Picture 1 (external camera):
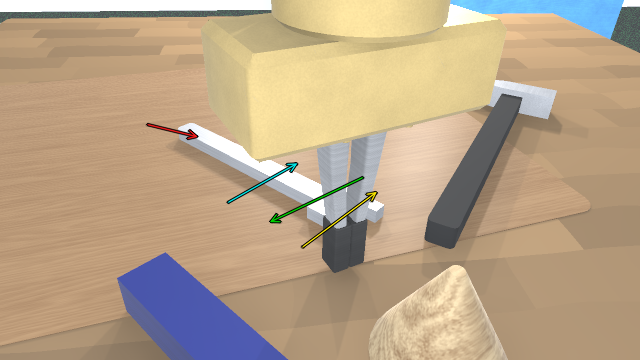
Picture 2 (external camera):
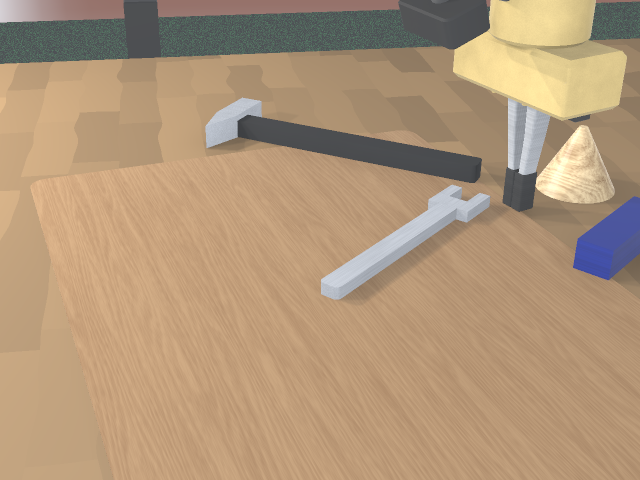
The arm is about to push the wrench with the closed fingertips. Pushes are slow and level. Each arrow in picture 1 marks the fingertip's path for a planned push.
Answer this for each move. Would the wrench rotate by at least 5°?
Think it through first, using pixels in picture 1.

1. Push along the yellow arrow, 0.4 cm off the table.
Center of mass: (271, 174)
Path: (302, 246) to (375, 192)
Looking along the push, its line passes 7.3 cm right of the center of mass.
Pushing on the right turns it counterclockwise.
Answer: Yes
